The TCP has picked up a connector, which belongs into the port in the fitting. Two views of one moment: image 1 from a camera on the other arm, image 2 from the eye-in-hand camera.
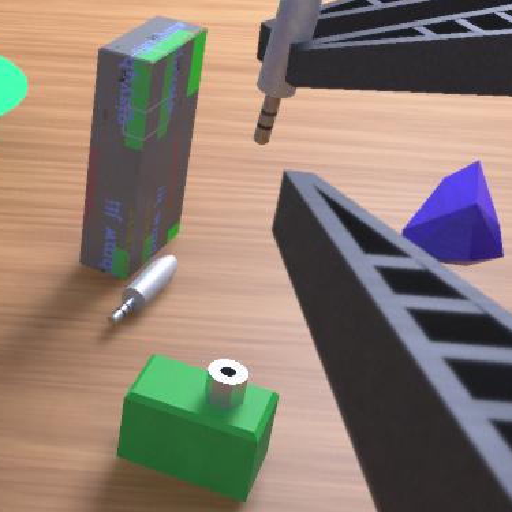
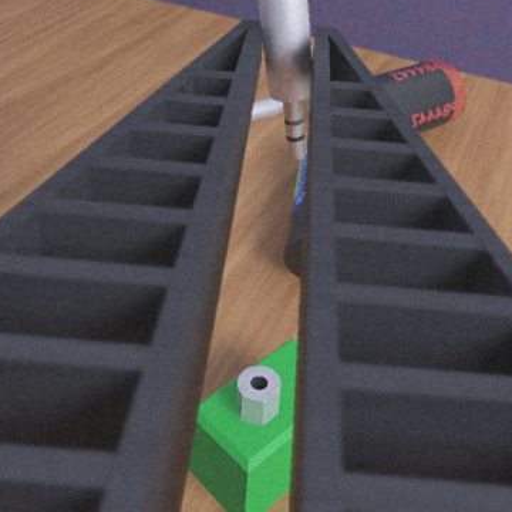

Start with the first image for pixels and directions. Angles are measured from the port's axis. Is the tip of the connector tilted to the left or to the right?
The tip is tilted to the left.

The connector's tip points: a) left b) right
a

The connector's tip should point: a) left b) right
b

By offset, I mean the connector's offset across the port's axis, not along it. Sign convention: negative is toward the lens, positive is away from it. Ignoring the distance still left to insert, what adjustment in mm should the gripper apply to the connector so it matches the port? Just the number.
-3

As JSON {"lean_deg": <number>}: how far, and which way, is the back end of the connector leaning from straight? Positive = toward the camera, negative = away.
{"lean_deg": 7}

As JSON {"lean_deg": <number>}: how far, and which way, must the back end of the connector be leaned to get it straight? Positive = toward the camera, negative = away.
{"lean_deg": -7}

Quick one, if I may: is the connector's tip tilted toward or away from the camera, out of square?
Away

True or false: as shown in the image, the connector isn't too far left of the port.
False

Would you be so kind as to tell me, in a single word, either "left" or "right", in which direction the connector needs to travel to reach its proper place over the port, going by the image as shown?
right
